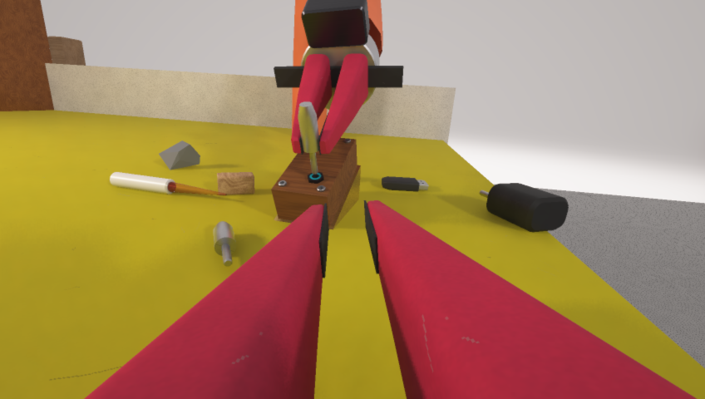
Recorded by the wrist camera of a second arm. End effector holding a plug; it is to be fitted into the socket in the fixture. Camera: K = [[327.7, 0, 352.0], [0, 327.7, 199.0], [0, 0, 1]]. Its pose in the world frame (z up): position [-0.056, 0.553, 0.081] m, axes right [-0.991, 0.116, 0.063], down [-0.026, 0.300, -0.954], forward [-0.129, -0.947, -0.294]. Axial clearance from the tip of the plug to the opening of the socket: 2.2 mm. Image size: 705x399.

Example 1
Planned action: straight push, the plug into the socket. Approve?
Yes. It's lined up and straight, so guide it straight in.
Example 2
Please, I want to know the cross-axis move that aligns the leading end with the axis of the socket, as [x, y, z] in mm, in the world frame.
[0.0, 0.2, -0.1]
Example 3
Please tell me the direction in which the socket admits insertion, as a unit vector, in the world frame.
[-0.14, -0.36, -0.92]
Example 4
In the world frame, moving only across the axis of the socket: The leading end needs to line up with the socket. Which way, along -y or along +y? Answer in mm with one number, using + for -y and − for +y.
0
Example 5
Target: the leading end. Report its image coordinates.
(315, 173)
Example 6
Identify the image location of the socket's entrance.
(315, 176)
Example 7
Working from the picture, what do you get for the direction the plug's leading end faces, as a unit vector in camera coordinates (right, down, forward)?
[0.04, 0.77, 0.63]
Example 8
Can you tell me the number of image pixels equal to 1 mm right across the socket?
1.6
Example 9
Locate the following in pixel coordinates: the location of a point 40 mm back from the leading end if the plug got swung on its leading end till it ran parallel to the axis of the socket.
(307, 114)
